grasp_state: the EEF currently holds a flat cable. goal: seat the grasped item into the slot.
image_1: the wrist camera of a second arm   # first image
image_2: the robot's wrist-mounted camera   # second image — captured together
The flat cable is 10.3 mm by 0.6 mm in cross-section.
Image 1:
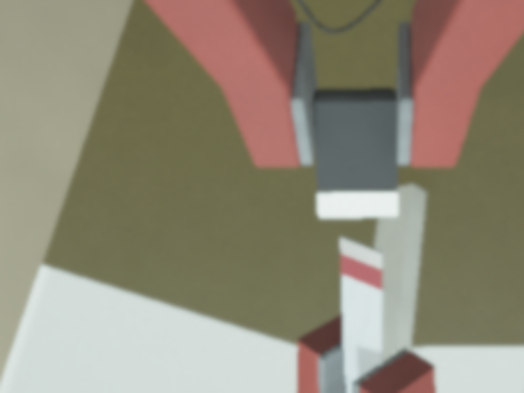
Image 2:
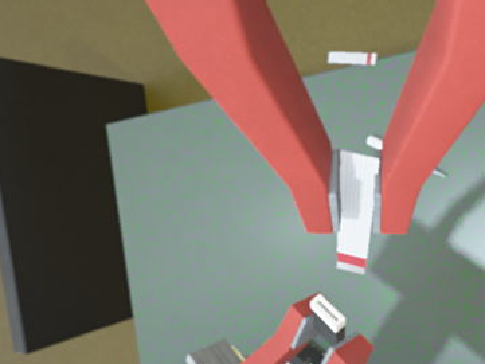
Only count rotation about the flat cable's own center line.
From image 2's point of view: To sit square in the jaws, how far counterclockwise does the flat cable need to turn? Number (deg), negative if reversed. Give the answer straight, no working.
14
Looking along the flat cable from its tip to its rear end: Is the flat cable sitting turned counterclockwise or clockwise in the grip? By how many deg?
counterclockwise, 14°
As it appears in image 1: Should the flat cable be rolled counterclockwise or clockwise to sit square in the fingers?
clockwise
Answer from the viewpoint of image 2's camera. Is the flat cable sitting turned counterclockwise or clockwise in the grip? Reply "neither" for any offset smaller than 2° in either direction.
clockwise
